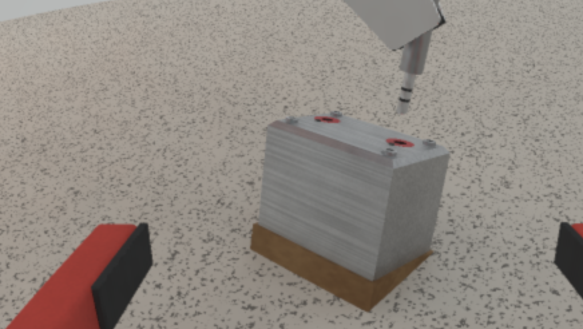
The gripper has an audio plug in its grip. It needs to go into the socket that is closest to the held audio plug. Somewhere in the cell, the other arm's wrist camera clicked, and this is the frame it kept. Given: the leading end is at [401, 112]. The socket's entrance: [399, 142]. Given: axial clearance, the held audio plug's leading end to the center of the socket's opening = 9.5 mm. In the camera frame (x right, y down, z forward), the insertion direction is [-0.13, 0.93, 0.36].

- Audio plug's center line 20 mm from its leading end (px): [415, 52]
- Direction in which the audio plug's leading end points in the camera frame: [-0.16, 0.86, 0.49]
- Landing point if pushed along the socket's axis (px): [396, 142]
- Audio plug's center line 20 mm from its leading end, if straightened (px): [411, 49]

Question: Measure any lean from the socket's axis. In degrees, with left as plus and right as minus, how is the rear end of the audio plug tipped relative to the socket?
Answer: -3.2°

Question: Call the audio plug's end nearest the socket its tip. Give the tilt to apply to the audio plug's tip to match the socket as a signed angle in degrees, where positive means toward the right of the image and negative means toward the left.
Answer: +3.2°

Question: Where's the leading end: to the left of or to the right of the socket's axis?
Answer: Left

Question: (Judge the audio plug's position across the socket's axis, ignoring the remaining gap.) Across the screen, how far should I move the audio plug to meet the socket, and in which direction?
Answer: 1 mm to the right

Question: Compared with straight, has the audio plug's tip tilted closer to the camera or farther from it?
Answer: Farther from the camera.

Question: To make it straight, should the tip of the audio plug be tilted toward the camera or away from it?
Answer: The tip should be tilted 8.2° toward the camera.
